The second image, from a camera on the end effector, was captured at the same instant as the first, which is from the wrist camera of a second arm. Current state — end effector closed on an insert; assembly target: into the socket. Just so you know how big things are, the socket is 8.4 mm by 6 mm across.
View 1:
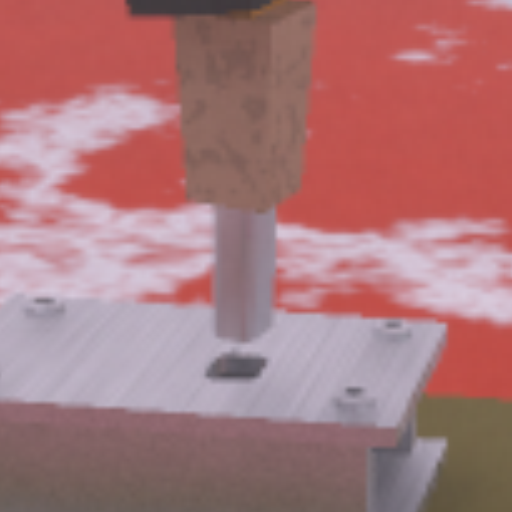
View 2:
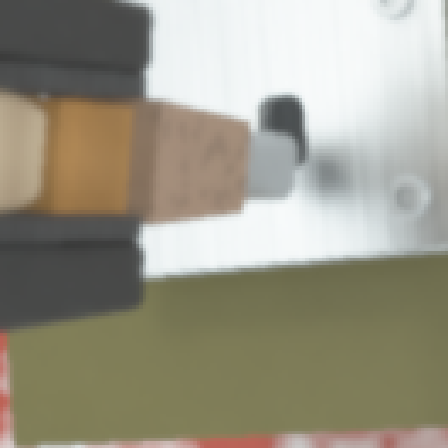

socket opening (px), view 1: (236, 366)
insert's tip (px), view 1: (243, 330)
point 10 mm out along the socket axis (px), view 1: (233, 280)
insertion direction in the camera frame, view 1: [-0.04, 0.92, 0.40]
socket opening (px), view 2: (281, 132)
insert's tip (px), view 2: (276, 167)
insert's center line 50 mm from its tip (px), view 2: (12, 153)
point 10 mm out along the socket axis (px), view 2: (237, 127)
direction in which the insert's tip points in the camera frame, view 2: [0.39, 0.03, 0.92]
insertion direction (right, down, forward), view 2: [0.43, 0.04, 0.90]
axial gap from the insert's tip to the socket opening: 6 mm
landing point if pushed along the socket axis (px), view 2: (301, 169)
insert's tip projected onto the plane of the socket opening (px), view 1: (245, 381)

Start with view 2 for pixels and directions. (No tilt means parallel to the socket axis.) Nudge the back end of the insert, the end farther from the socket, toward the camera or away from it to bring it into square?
Away from it

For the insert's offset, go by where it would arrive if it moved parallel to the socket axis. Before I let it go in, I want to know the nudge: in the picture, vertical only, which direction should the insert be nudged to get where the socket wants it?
Up

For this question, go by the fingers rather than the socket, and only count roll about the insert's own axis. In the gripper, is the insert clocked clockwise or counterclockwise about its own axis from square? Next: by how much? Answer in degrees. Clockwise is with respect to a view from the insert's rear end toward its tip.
clockwise, 2°

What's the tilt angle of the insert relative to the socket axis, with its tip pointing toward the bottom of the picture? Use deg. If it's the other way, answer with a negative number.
0

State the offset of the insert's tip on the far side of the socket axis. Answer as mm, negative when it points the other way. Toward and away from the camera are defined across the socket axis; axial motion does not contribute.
-3

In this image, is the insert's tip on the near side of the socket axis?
yes

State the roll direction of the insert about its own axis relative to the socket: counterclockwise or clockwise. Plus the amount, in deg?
clockwise, 10°

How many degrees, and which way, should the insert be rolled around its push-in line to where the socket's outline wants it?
10° counterclockwise.
